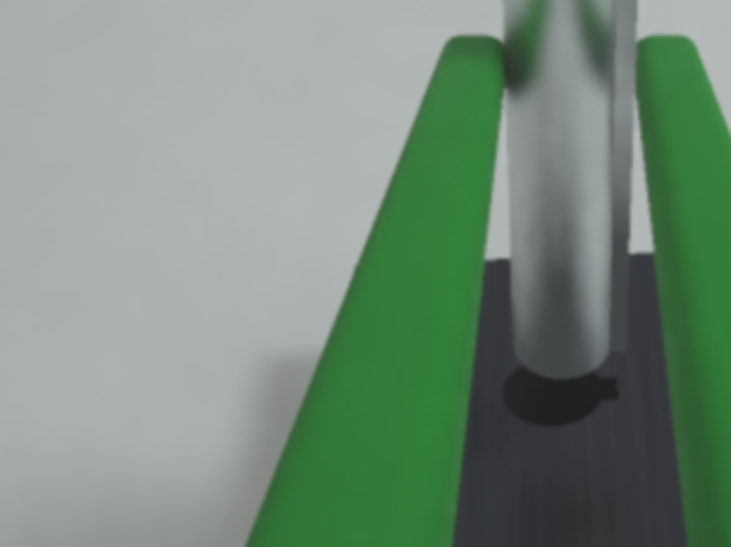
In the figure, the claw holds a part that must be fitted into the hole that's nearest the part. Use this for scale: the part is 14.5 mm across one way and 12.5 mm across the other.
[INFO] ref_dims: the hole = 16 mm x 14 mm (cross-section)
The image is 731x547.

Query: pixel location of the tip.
[561, 342]
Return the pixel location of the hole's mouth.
[552, 391]
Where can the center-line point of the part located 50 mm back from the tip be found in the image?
[560, 16]
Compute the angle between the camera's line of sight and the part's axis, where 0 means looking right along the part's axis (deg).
44°
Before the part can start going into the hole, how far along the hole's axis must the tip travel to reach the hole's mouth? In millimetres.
14.8 mm
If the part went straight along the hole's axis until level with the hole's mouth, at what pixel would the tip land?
[565, 428]
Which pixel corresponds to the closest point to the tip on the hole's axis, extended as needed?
[548, 306]
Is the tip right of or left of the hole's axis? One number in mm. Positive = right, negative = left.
1.5
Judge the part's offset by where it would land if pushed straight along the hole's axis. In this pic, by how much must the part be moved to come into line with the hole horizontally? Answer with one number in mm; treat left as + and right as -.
+1.5 mm
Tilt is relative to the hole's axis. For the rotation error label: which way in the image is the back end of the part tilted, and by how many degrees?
Right, 2°
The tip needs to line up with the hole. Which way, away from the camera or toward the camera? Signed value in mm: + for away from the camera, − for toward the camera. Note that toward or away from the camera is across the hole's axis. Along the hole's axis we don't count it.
7.5
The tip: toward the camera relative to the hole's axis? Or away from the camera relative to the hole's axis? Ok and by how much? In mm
toward, 7.5 mm
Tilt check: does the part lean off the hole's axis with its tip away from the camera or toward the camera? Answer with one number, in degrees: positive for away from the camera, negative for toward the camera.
6
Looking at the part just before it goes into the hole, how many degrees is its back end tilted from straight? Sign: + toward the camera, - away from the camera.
+6°
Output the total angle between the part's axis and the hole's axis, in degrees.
7°
